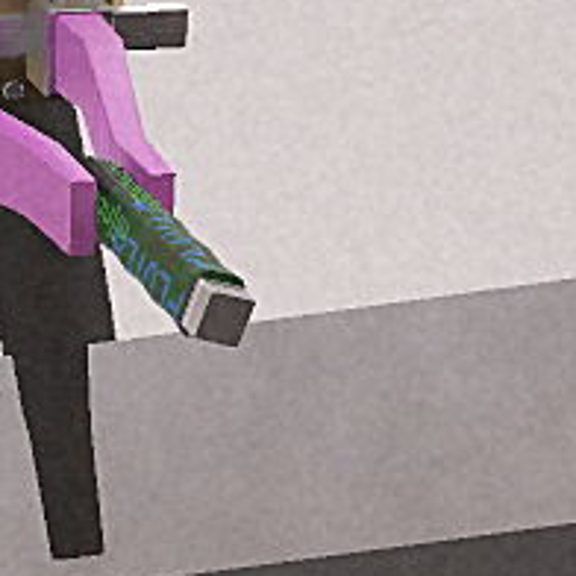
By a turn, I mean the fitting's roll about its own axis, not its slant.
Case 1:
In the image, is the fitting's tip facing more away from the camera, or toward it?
toward
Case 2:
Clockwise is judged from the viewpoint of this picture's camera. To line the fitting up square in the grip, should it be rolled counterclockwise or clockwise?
counterclockwise
